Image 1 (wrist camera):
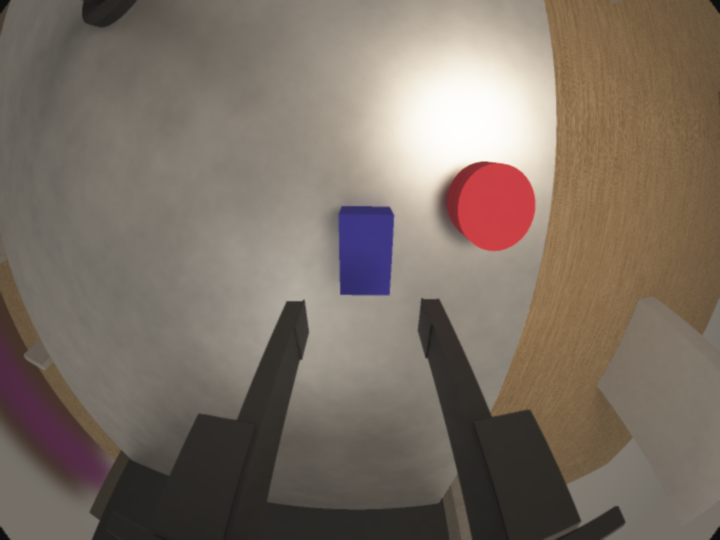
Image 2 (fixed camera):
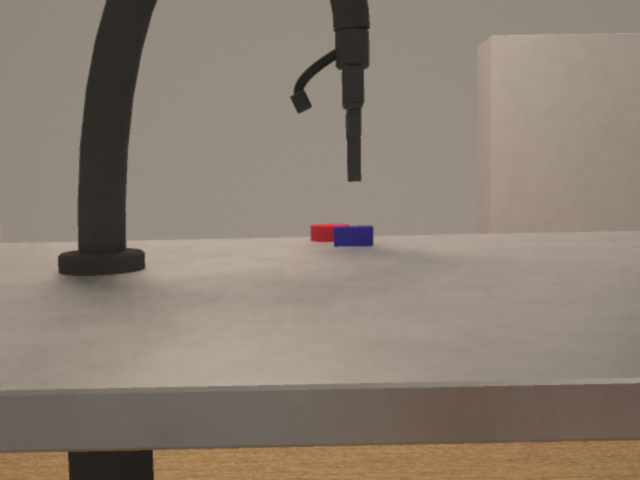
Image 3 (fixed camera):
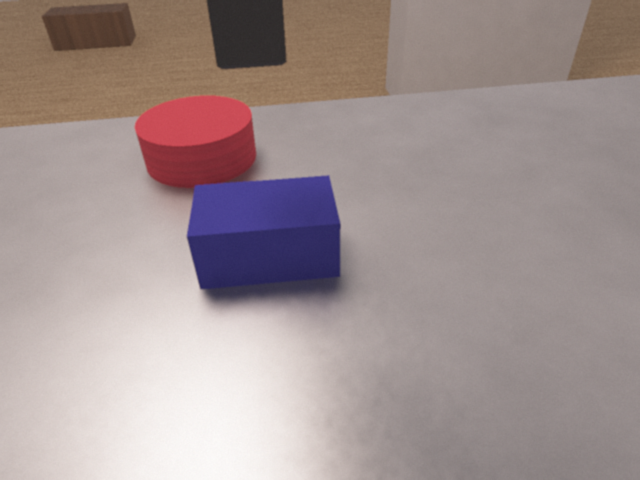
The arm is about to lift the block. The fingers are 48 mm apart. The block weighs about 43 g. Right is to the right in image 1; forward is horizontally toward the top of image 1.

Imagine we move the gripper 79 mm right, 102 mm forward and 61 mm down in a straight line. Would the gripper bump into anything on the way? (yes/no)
no
